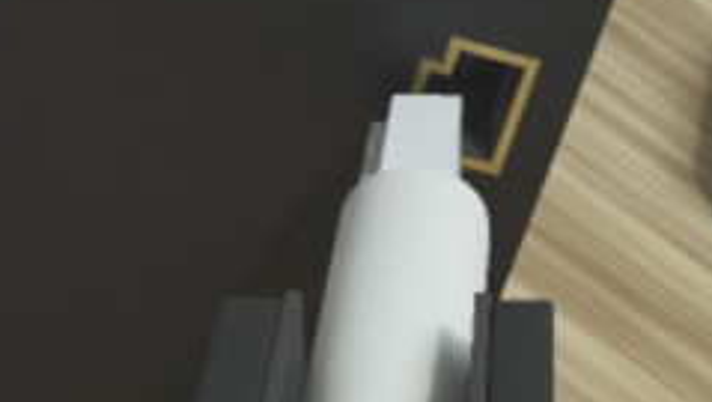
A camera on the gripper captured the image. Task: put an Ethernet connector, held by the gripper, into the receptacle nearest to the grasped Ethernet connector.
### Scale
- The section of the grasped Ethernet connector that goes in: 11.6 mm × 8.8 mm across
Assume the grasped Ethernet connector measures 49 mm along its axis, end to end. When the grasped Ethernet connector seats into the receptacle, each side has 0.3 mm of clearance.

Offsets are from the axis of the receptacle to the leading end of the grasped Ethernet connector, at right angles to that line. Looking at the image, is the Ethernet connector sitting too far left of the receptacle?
Yes
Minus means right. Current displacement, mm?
4.6 mm
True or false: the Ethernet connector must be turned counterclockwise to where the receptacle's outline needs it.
False
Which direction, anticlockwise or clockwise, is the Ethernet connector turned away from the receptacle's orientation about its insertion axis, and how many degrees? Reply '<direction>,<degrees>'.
anticlockwise,17
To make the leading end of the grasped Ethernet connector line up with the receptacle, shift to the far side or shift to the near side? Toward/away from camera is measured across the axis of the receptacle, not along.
near side
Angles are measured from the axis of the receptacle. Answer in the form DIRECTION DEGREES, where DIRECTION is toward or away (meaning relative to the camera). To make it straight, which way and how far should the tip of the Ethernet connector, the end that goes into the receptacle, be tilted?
away 2
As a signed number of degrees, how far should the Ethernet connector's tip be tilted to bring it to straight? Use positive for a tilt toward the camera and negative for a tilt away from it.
-2°
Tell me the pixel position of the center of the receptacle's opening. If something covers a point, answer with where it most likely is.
(475, 107)
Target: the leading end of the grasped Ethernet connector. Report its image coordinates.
(427, 142)
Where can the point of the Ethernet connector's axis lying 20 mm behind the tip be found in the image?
(410, 261)
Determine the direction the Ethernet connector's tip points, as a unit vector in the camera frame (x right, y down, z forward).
[-0.04, -0.47, 0.88]
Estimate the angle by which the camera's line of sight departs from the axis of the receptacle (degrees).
30
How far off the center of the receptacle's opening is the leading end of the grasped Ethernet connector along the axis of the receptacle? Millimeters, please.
3.7 mm
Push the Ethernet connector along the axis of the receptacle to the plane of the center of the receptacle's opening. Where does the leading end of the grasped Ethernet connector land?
(429, 124)
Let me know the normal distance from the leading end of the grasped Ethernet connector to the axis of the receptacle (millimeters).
5.2
